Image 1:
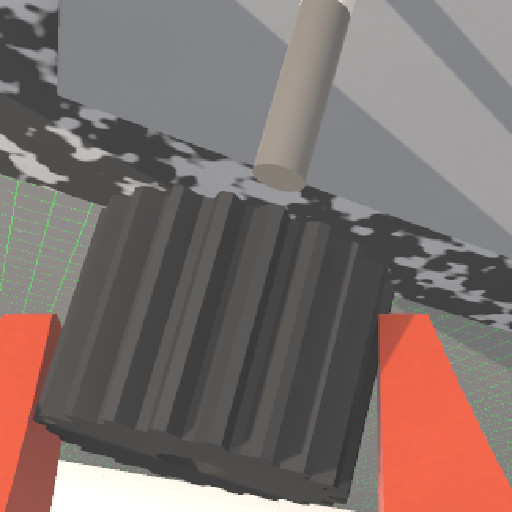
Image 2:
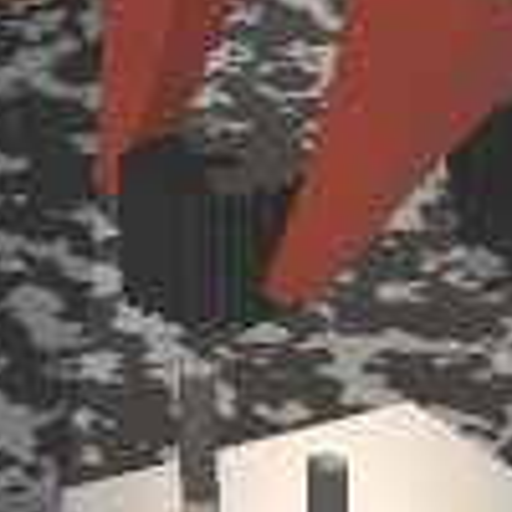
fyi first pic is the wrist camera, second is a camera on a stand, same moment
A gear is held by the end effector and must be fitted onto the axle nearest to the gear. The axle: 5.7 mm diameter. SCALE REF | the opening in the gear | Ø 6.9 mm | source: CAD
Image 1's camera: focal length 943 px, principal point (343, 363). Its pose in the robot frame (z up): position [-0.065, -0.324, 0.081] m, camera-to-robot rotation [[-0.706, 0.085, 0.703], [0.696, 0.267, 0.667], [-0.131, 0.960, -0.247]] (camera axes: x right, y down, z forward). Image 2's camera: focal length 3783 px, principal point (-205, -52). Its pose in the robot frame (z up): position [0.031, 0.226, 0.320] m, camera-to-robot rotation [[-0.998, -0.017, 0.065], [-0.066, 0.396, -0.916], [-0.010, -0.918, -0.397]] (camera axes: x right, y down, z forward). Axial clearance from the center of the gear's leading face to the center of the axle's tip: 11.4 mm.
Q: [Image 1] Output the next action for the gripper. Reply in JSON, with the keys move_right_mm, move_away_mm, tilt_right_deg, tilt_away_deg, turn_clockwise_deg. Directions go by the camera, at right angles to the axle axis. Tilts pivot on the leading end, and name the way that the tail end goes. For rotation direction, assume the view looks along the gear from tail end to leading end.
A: {"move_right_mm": 0.7, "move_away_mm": 4.6, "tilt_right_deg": 0, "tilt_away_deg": 0, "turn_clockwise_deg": 0}

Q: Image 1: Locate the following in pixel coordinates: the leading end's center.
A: (248, 260)

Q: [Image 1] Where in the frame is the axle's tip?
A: (278, 178)

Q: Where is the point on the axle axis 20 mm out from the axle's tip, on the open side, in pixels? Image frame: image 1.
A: (229, 356)

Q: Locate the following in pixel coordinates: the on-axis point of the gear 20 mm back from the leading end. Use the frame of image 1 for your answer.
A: (194, 460)

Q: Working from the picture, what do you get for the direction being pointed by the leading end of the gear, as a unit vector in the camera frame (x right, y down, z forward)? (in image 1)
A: [0.22, -0.94, 0.27]

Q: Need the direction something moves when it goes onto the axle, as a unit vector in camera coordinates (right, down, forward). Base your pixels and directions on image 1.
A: [0.23, -0.93, 0.27]

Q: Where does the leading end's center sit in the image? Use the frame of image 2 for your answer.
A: (218, 289)

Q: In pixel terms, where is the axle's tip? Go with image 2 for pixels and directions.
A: (197, 368)

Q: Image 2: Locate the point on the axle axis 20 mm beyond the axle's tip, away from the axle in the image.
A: (194, 244)

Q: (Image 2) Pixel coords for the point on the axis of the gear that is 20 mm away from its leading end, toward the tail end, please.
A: (216, 164)

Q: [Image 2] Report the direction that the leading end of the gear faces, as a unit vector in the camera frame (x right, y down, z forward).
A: [0.05, 0.95, 0.31]

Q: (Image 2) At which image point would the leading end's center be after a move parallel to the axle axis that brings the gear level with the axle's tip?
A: (219, 359)

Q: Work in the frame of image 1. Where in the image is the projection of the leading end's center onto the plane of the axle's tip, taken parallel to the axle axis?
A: (278, 156)

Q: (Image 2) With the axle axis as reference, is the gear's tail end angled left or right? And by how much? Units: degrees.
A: 0°

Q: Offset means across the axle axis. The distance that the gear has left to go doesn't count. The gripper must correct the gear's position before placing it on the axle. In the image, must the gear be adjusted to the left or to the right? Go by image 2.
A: To the left

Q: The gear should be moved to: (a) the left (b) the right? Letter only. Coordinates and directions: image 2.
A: a
